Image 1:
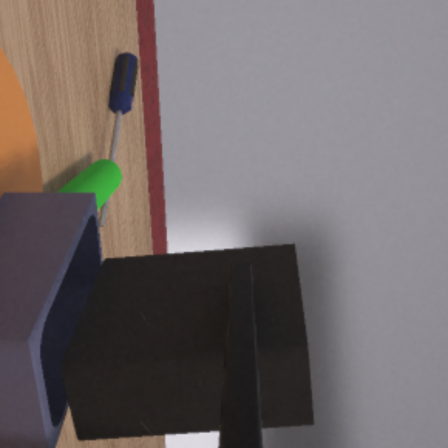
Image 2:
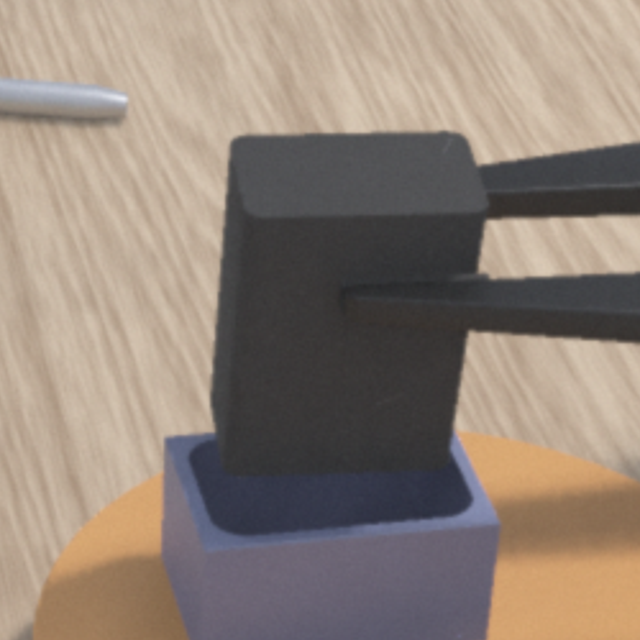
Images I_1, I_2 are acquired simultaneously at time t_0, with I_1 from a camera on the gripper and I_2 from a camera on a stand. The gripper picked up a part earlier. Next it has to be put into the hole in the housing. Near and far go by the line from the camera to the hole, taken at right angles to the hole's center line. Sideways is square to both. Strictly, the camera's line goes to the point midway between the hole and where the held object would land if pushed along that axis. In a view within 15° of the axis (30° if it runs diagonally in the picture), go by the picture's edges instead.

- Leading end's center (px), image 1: (94, 339)
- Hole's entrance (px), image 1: (76, 309)
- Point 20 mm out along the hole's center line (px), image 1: (165, 309)
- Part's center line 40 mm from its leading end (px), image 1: (268, 327)
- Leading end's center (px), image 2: (328, 431)
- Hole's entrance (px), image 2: (329, 477)
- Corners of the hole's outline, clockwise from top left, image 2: (181, 442), (436, 419), (482, 514), (216, 539)
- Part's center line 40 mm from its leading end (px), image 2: (352, 218)
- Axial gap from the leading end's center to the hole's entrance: 3.5 mm
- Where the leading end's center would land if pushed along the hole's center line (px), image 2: (326, 449)
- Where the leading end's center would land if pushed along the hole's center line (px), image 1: (78, 339)
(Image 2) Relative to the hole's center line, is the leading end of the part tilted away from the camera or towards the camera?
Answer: Away
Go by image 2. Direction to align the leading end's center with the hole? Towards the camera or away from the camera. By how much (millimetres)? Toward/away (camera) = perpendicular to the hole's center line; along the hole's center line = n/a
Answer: Towards, 7.7 mm
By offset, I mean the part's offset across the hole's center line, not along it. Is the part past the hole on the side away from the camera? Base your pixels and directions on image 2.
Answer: Yes
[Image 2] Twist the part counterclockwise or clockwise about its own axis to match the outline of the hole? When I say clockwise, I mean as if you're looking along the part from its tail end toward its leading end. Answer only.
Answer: Counterclockwise
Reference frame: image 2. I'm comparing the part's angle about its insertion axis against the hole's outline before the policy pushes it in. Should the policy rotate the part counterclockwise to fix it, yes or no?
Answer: Yes.
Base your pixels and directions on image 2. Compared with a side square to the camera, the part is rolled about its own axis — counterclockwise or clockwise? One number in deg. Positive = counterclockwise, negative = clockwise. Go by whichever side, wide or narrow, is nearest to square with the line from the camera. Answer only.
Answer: 13
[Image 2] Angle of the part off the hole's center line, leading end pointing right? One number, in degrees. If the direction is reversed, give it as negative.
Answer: -2
